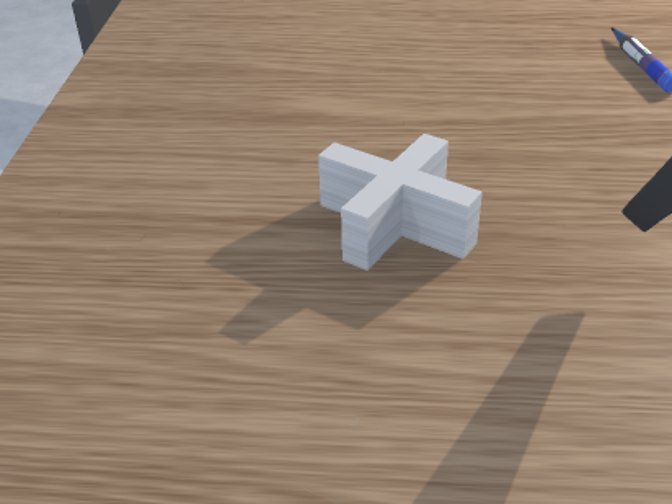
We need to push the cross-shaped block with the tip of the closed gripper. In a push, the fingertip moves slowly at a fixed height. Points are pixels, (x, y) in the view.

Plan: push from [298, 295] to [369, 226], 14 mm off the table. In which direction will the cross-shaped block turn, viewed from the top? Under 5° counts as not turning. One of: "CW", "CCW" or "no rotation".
no rotation
